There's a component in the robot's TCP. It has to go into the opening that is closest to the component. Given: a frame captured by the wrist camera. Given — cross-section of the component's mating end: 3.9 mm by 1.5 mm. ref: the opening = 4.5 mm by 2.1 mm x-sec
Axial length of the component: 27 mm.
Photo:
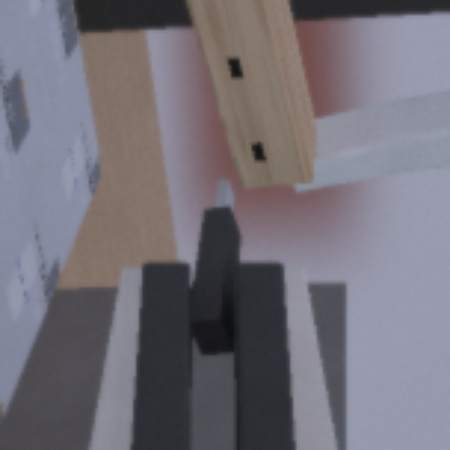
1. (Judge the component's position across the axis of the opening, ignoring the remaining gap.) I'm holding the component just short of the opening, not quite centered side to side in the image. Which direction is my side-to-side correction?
Leftward.
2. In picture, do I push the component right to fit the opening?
No
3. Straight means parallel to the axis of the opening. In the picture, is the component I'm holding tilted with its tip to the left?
Yes
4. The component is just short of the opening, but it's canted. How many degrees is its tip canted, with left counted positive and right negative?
+3°
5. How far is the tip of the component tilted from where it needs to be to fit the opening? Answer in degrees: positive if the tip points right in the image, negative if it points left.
-3°
